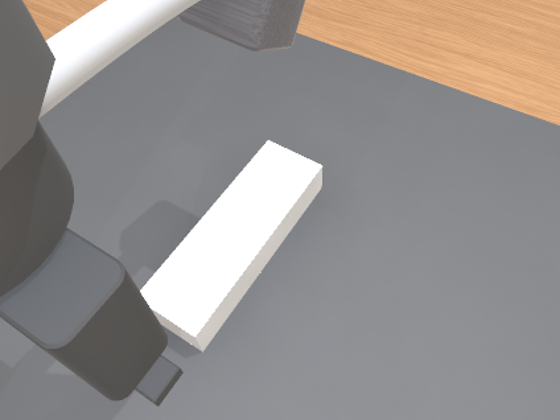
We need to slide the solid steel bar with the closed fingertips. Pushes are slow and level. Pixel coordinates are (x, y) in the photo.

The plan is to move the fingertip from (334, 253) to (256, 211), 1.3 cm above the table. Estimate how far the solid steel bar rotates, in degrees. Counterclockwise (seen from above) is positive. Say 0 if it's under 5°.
21
